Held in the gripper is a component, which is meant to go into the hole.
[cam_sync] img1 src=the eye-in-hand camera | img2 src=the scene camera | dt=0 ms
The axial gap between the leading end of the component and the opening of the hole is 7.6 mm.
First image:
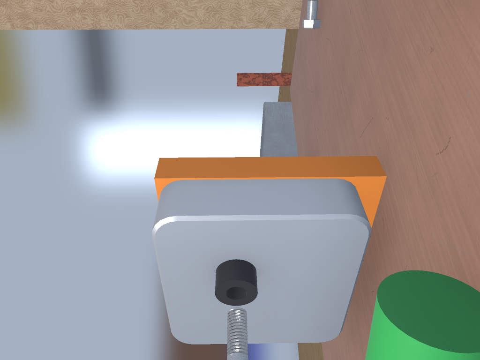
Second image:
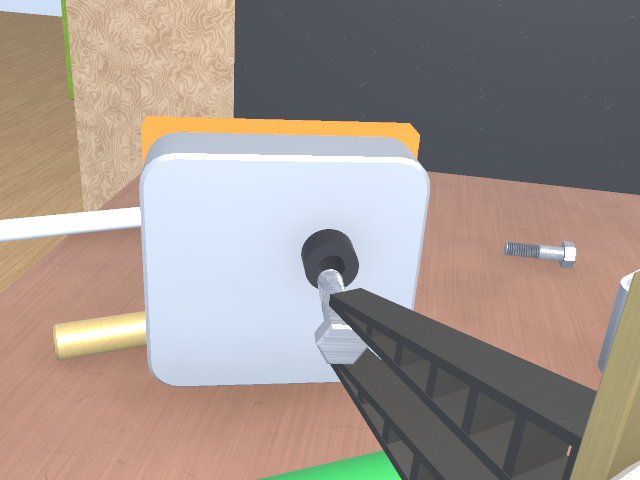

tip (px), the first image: (237, 312)
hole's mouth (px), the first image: (236, 293)
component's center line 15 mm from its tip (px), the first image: (237, 349)
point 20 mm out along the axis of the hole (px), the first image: (236, 338)
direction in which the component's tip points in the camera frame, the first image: [-0.01, -0.66, 0.75]
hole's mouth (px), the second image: (332, 267)
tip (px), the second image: (329, 279)
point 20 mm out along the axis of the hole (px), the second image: (341, 299)
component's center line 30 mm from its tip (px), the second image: (340, 332)
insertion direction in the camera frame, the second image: [-0.13, -0.43, 0.89]
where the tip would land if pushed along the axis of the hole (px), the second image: (326, 268)
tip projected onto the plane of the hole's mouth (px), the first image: (236, 296)
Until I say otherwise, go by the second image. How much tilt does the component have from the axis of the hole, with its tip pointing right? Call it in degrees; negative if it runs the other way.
2.6
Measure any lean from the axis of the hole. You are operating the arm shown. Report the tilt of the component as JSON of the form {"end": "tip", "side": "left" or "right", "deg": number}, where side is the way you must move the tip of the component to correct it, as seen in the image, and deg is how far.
{"end": "tip", "side": "left", "deg": 2.6}
